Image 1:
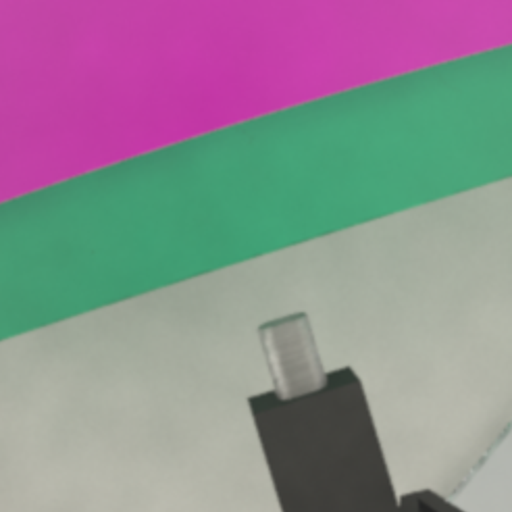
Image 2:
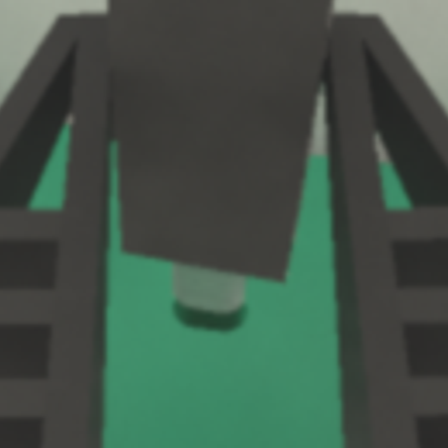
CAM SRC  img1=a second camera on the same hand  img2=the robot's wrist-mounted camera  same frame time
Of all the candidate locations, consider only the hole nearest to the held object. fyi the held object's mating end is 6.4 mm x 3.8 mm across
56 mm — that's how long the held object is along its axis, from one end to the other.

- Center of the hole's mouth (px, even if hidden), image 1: x=254, y=218
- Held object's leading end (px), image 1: x=281, y=320
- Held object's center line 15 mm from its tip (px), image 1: x=315, y=433
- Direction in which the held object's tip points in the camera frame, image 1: [-0.26, -0.94, -0.20]
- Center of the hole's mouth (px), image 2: x=210, y=309
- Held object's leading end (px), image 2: x=208, y=292
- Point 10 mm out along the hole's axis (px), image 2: x=211, y=249
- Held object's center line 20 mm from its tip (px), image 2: x=216, y=149
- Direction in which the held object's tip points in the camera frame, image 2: [-0.02, 0.71, 0.71]
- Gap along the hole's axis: 12.0 mm
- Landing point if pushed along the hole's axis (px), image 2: x=206, y=362
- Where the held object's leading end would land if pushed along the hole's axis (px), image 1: x=251, y=225
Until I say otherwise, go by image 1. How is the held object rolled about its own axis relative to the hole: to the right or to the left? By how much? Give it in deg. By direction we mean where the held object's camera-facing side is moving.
3 degrees right
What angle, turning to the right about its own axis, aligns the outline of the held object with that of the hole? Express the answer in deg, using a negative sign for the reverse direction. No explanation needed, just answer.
-3
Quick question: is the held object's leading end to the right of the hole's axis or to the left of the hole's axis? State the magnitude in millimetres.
0.6 mm left
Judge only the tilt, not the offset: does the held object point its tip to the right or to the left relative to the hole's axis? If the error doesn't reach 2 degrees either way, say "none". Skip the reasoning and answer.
none
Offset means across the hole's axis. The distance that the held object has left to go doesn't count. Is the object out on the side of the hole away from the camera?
No
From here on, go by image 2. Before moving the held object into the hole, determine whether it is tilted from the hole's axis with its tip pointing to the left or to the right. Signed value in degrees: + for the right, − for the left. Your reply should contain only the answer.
-1
